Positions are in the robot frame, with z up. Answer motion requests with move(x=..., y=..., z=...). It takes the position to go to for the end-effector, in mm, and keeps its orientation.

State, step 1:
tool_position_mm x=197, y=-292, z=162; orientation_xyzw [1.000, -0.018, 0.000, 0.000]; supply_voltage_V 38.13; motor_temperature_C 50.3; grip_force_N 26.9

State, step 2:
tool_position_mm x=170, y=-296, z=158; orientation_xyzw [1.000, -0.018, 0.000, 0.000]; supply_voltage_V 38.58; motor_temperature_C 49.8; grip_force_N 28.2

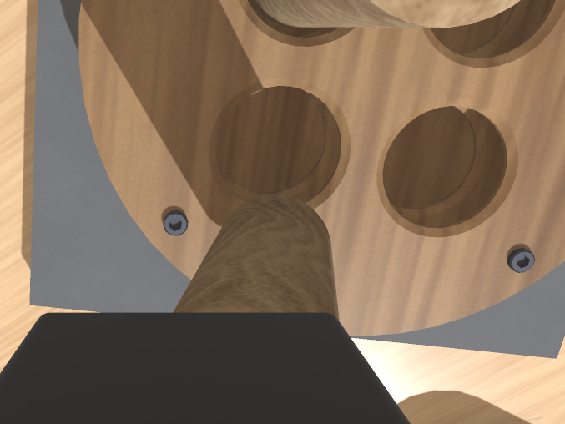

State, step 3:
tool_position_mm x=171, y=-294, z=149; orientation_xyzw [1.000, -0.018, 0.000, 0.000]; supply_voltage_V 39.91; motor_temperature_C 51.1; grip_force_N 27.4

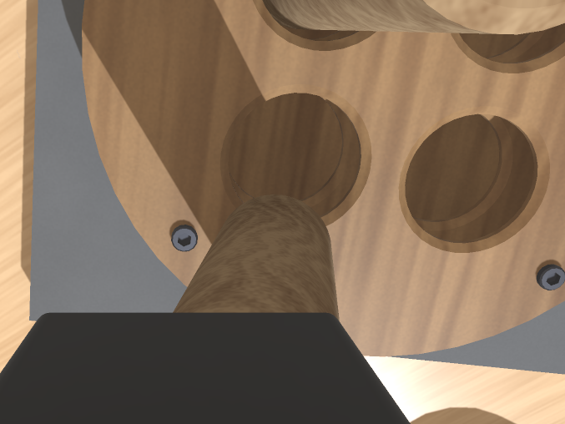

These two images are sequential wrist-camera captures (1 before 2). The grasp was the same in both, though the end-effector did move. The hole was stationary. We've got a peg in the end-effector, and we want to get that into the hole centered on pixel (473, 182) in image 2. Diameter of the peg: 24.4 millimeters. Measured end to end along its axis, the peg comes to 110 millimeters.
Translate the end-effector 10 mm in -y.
move(x=171, y=-304, z=149)
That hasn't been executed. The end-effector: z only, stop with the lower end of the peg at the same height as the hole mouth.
move(x=171, y=-294, z=146)
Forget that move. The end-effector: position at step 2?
x=170, y=-296, z=158
